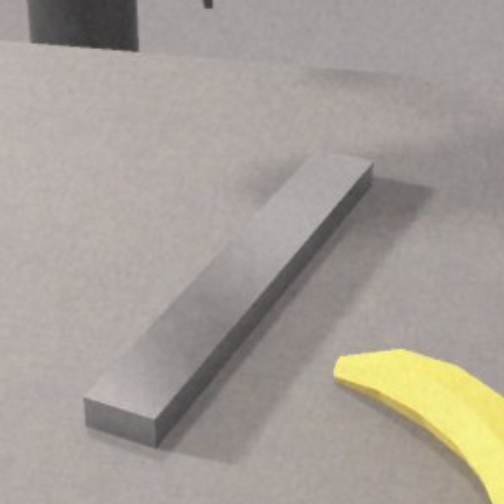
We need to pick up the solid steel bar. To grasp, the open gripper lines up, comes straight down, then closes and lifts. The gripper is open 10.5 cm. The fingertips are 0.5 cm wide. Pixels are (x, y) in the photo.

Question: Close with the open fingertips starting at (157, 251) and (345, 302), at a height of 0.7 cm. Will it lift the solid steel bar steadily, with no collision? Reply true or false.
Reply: true
